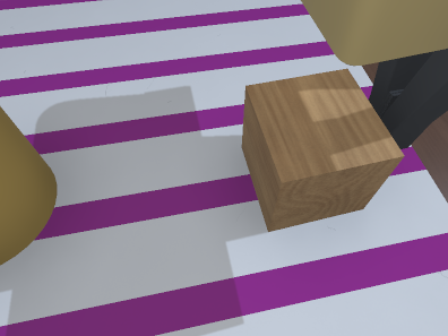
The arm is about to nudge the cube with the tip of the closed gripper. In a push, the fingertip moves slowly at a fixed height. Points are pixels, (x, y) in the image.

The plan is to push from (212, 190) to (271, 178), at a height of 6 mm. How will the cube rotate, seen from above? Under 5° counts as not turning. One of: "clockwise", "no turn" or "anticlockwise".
no turn

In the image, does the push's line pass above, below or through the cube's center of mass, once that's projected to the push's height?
Through it

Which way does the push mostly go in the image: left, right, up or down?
right
